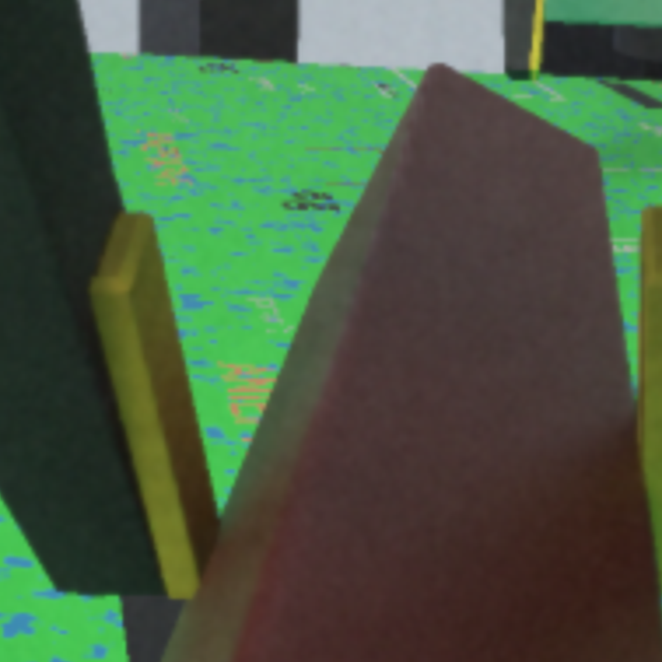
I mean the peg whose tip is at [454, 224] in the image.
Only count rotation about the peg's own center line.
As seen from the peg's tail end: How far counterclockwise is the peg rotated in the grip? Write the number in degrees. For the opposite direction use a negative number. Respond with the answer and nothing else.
-30
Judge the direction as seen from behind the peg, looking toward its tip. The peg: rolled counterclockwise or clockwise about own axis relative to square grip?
Clockwise
